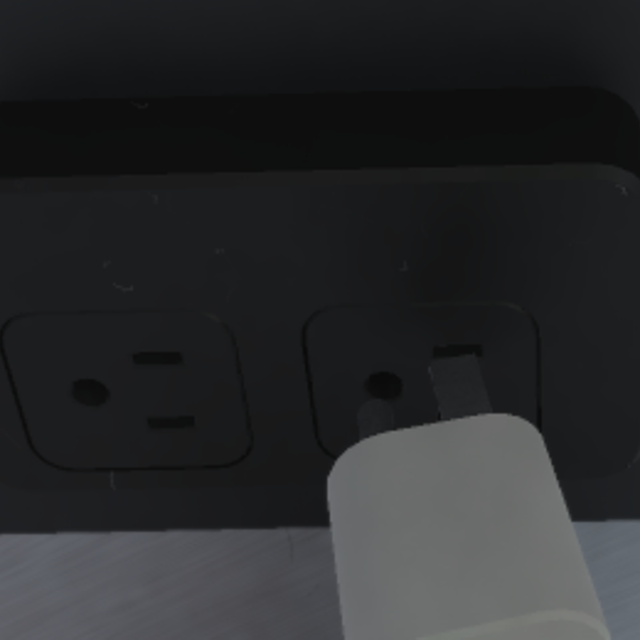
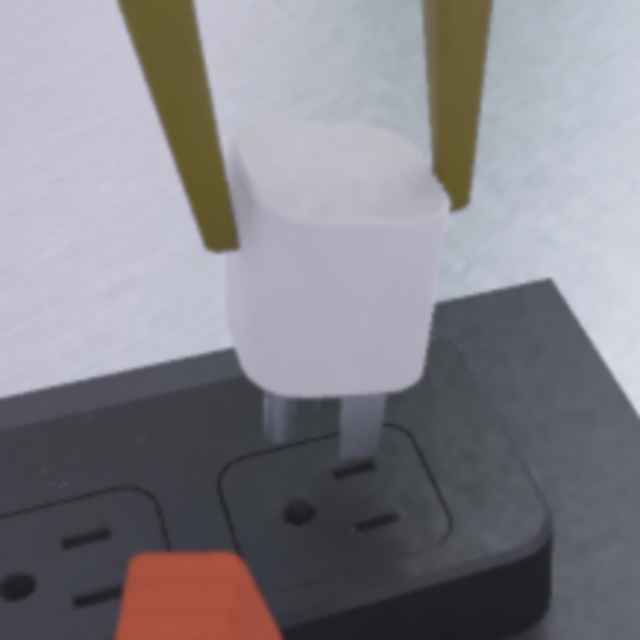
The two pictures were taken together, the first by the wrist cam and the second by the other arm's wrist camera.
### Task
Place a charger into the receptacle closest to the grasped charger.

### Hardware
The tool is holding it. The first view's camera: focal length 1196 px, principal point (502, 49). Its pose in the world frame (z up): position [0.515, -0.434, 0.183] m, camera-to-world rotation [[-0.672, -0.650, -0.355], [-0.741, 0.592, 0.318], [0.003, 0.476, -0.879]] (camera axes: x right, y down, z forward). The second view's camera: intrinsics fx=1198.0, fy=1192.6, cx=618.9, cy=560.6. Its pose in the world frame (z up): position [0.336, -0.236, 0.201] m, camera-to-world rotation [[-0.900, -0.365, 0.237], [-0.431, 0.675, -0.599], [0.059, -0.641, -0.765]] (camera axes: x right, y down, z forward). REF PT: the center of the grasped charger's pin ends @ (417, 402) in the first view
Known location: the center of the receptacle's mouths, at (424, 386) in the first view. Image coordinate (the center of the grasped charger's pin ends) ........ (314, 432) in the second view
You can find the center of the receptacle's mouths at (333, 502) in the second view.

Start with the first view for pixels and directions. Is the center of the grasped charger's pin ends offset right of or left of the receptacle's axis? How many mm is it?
1 mm left
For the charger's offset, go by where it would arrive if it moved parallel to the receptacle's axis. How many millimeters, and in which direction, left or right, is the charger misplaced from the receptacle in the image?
1 mm, left
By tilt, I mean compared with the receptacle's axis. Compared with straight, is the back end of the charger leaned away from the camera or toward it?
Toward the camera
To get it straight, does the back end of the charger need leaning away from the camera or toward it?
Away from the camera
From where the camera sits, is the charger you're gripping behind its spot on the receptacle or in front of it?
In front
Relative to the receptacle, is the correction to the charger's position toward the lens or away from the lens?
Away from the lens
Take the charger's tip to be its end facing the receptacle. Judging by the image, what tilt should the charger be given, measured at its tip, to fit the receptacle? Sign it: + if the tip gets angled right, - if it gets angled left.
12°
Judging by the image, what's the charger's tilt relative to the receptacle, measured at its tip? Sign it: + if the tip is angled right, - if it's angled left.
-12°
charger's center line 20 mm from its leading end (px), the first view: (442, 516)
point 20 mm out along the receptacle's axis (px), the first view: (416, 496)
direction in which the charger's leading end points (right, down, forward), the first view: [-0.22, -0.44, 0.87]
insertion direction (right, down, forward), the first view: [0.00, -0.48, 0.88]
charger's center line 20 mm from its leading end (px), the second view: (324, 330)
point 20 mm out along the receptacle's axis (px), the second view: (317, 413)
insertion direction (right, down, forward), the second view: [-0.06, 0.64, 0.77]
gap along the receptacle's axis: 10 mm
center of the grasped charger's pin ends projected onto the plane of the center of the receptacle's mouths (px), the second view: (322, 475)
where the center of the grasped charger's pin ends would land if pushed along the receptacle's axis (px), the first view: (421, 351)
